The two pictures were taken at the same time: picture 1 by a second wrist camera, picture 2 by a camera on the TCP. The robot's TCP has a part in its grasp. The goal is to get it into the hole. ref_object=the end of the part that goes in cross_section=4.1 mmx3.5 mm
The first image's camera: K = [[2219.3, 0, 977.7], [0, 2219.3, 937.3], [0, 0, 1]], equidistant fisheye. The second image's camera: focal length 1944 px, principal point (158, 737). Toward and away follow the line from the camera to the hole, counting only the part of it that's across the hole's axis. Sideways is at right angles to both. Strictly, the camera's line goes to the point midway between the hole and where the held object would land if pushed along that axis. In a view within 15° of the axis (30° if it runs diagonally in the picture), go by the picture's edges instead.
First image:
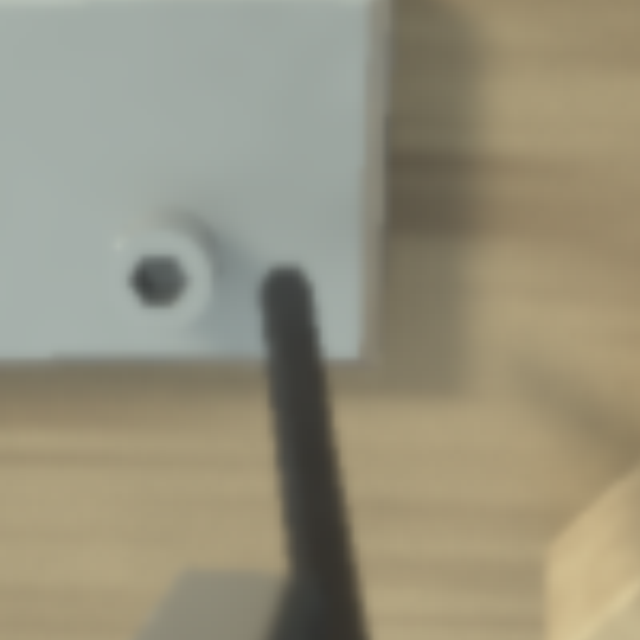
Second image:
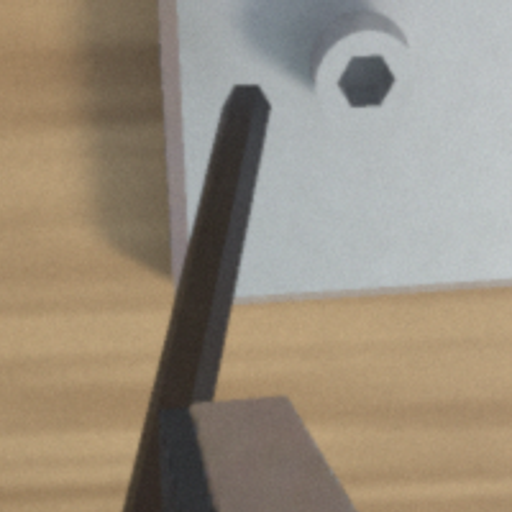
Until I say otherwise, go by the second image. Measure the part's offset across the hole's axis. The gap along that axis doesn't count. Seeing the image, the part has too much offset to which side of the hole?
The left
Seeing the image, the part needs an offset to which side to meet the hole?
The right
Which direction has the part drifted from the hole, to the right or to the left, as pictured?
It has drifted to the left.
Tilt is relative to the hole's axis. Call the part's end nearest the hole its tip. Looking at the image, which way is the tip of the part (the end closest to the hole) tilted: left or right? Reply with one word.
right
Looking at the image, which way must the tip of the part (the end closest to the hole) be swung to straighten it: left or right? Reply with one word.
left
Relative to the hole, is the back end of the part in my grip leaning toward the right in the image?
No
